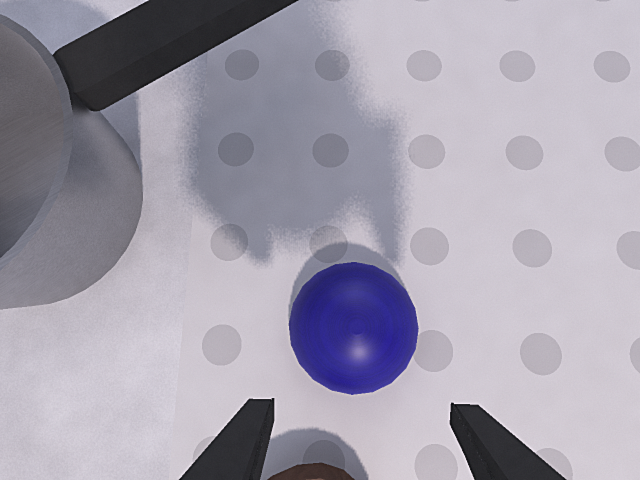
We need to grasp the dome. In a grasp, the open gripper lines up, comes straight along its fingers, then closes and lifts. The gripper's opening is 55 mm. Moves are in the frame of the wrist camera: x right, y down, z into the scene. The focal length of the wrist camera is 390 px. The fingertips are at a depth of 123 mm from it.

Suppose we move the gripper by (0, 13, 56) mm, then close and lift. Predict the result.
It slips out as the fingers close.

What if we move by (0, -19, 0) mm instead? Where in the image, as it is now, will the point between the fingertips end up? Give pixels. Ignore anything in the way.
(361, 350)

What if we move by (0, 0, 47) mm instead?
(350, 363)

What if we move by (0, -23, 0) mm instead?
(360, 337)

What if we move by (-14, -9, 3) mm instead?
(318, 379)

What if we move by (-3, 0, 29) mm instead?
(345, 377)
